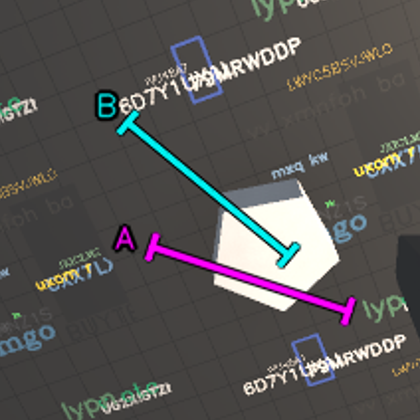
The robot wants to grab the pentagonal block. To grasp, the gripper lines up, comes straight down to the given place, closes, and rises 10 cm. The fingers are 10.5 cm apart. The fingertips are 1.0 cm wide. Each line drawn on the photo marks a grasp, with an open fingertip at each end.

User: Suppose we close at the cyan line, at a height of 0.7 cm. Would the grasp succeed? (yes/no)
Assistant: no
